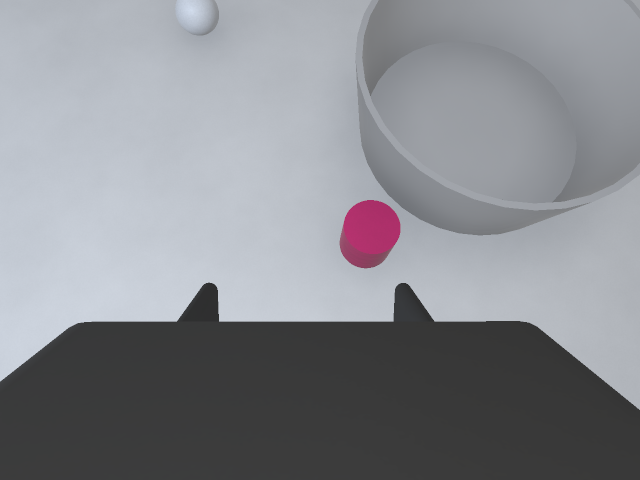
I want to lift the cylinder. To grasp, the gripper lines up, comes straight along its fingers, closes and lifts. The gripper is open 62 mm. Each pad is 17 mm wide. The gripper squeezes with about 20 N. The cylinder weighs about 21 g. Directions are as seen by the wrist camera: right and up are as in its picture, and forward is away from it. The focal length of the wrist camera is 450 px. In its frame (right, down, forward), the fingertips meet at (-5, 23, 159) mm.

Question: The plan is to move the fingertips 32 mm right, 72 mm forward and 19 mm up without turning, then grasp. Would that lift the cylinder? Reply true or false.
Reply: false

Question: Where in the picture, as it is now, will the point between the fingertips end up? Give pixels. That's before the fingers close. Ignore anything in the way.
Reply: (373, 246)

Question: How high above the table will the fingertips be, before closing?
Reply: 40 mm

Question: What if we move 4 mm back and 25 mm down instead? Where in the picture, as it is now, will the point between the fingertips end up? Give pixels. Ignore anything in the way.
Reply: (306, 379)

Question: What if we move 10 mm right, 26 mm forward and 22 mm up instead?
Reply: (332, 243)

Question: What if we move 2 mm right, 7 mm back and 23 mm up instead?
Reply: (310, 240)
